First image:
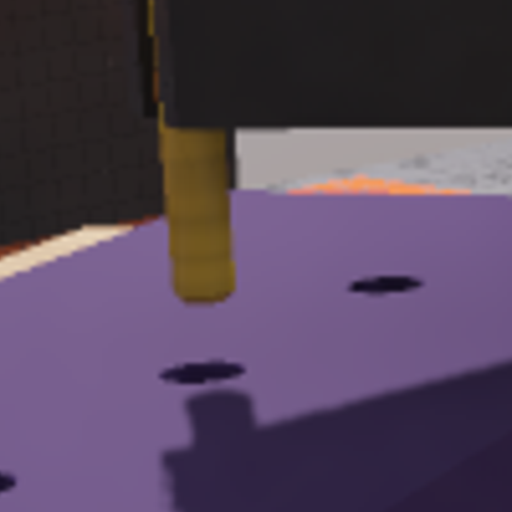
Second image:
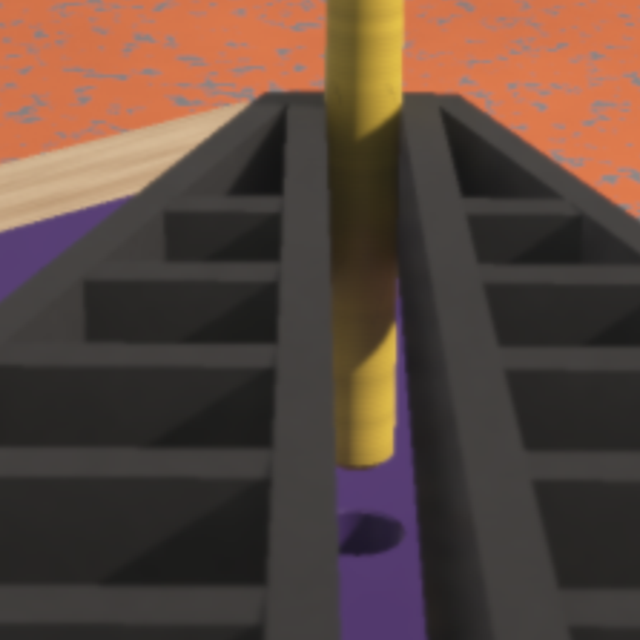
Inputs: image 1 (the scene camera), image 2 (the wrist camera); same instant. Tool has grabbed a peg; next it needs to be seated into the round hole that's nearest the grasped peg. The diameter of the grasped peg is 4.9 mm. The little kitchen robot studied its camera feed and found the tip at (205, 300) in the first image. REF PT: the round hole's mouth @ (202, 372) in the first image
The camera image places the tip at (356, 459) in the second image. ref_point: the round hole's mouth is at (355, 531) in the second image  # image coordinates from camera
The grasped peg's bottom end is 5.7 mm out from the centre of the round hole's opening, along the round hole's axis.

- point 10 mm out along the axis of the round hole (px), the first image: (193, 246)
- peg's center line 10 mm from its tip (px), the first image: (195, 173)
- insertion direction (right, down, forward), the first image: [0.08, 0.99, 0.15]
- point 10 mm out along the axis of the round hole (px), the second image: (357, 396)
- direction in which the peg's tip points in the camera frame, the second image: [-0.01, 0.96, 0.29]
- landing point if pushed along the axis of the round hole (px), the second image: (355, 536)
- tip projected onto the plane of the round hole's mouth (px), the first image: (210, 371)

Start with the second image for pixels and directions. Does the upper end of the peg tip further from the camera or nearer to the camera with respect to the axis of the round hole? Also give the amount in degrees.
0.1 degrees further
